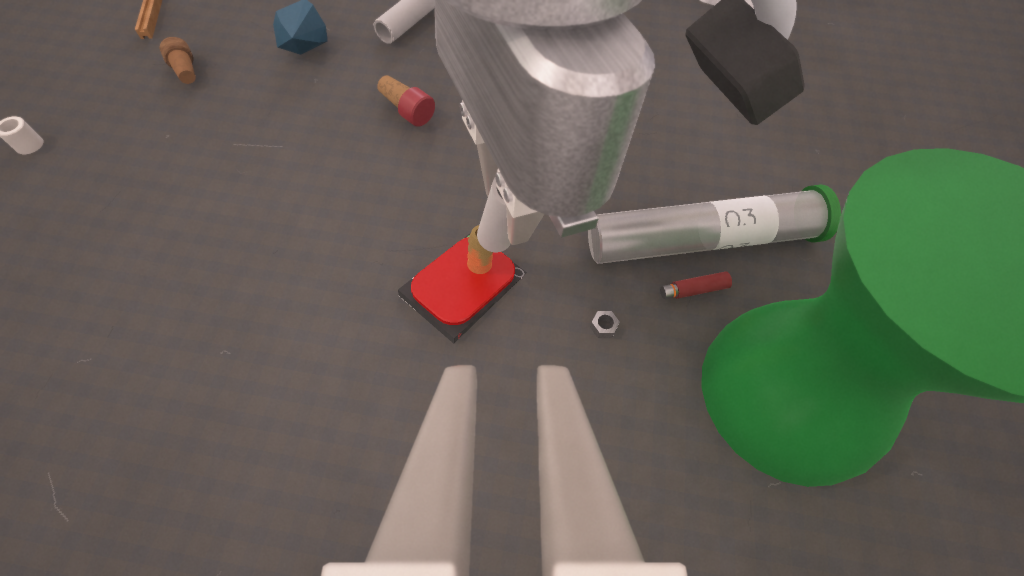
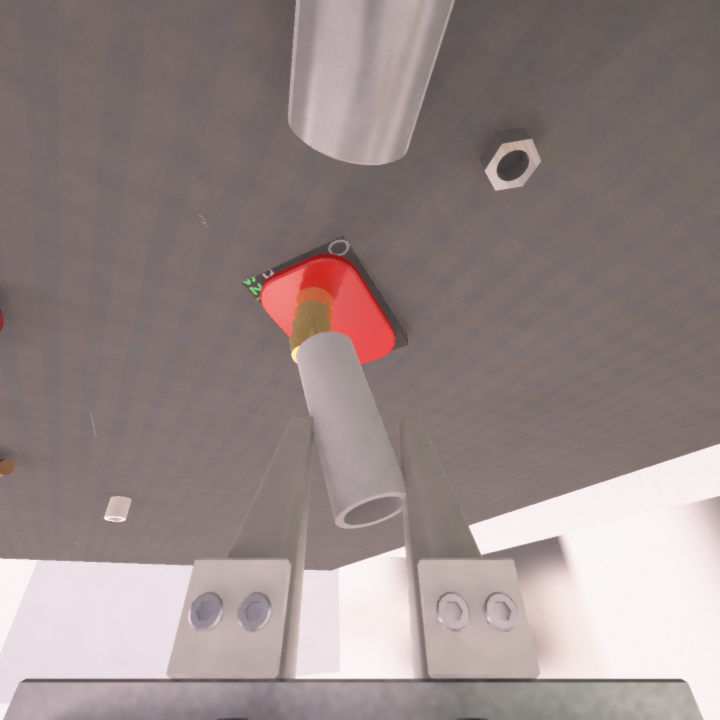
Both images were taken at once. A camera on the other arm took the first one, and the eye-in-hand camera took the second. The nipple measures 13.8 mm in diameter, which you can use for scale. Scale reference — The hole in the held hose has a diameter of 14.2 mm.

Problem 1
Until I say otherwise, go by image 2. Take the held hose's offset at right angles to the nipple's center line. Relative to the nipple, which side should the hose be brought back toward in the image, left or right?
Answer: Left
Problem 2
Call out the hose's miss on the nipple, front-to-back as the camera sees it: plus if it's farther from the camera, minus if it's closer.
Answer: -5 mm
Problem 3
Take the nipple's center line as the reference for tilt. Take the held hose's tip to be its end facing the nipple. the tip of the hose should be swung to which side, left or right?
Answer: right
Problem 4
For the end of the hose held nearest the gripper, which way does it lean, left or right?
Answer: right
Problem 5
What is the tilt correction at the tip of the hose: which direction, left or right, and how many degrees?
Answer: Right, 16°
